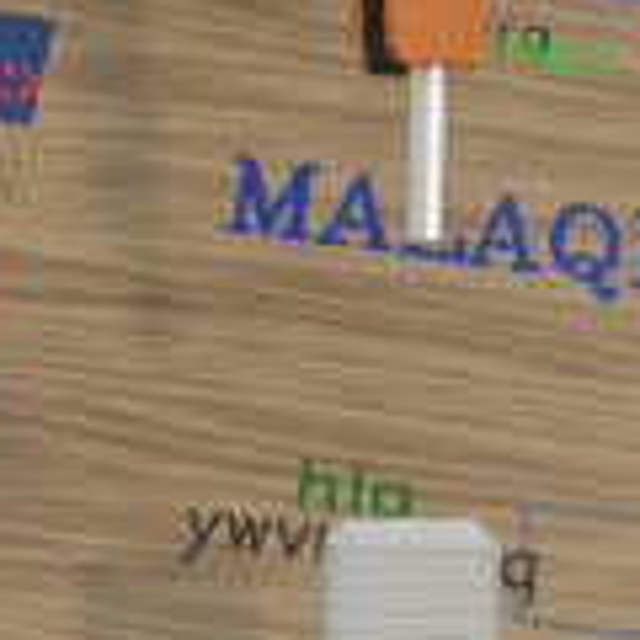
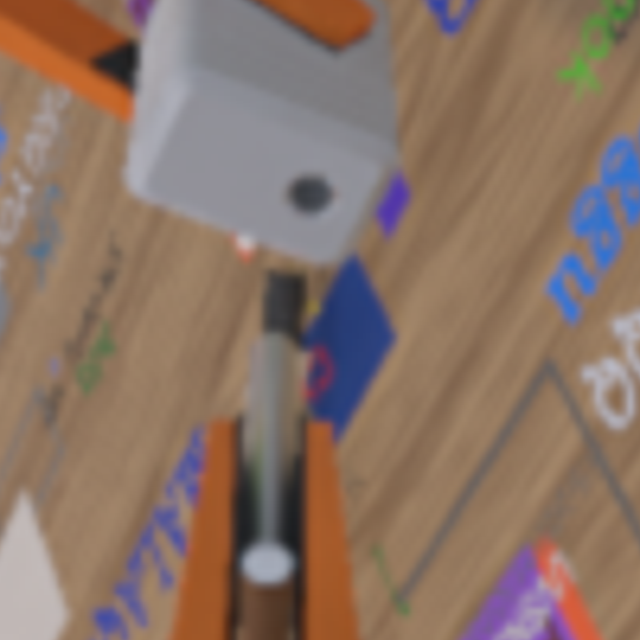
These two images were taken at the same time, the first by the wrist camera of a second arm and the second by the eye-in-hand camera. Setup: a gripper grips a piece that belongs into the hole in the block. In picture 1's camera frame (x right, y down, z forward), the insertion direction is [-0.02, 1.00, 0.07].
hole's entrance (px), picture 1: (410, 518)
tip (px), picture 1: (428, 243)
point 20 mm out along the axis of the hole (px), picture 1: (413, 310)
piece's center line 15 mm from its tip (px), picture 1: (430, 88)
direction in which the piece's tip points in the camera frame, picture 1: [-0.01, 1.00, 0.07]
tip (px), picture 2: (273, 351)
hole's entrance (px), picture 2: (311, 197)
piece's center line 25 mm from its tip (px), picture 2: (267, 533)
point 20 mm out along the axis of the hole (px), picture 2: (311, 313)
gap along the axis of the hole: 26.1 mm
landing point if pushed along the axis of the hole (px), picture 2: (277, 196)
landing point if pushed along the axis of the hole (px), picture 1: (424, 519)
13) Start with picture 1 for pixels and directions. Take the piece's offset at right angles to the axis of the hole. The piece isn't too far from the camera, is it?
No, it isn't.
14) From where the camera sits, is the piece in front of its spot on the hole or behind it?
in front
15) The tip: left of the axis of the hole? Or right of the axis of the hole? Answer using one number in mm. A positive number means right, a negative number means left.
1.3
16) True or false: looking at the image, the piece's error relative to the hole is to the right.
True
